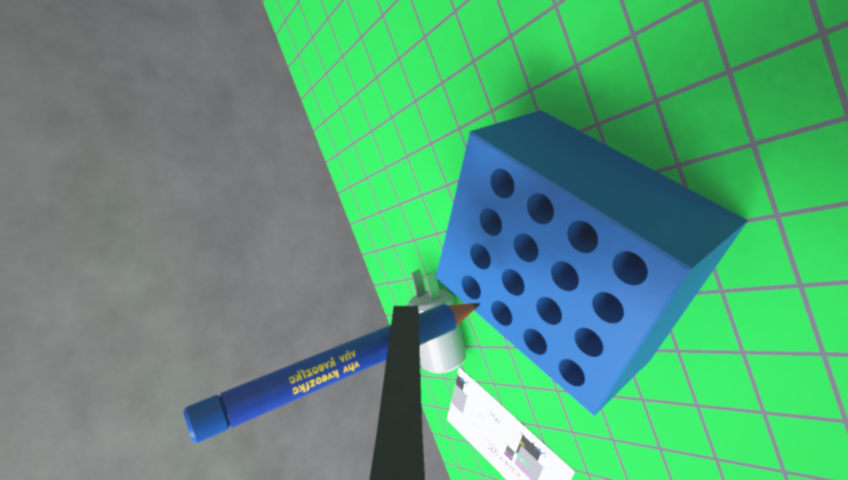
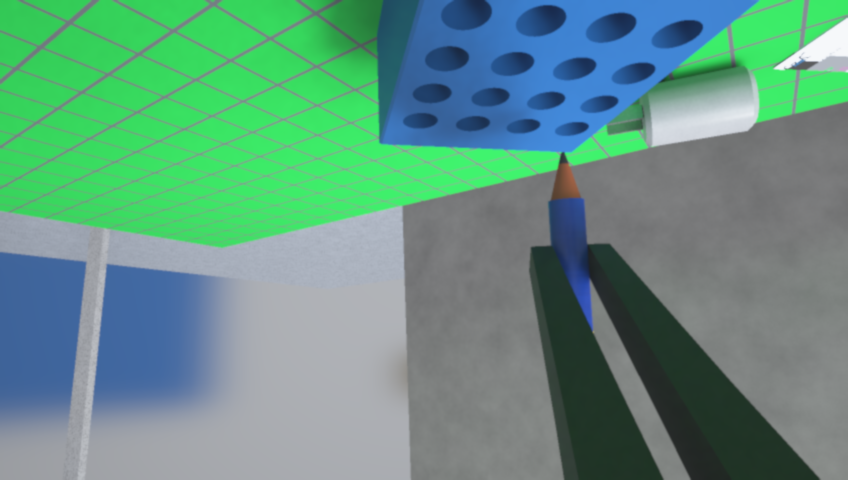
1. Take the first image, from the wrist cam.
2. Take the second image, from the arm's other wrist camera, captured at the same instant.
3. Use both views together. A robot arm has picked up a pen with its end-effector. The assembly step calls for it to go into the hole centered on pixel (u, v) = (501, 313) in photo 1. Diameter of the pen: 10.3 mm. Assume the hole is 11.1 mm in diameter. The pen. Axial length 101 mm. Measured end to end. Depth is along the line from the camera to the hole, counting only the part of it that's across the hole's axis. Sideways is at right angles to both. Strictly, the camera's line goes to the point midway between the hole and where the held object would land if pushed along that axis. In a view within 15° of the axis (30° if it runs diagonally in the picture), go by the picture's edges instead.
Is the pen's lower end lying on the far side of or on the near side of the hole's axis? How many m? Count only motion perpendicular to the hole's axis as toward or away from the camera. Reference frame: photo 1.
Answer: 0.0104 m to the near side

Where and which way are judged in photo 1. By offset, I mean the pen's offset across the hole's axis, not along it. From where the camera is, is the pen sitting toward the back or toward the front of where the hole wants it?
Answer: front
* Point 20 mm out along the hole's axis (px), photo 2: (607,166)
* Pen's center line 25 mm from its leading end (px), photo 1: (422,327)

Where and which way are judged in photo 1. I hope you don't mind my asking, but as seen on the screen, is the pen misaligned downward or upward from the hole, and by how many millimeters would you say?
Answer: Upward, 7.4 mm
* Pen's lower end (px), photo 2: (562,152)

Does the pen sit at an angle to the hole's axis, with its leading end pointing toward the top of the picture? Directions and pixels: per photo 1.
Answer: No

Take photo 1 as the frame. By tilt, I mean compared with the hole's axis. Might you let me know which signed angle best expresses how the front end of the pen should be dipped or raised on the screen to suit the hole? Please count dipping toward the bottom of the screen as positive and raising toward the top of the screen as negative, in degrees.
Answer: -7°
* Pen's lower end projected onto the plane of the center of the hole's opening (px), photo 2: (557,105)
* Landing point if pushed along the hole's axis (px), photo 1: (505,288)

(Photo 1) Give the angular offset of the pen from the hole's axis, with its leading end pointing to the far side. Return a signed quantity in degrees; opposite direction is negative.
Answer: -6

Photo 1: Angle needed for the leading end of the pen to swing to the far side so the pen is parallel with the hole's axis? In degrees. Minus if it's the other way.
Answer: 6
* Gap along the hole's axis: 0.0152 m
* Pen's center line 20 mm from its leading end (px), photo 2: (567,220)
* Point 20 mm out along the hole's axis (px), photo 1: (467,335)
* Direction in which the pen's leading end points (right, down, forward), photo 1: [0.84, -0.27, 0.47]
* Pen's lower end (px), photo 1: (479,304)
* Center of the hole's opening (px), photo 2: (599,104)

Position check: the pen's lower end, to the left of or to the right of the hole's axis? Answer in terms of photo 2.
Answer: Left

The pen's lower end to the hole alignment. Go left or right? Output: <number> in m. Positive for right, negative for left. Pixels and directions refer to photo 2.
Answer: 0.0118
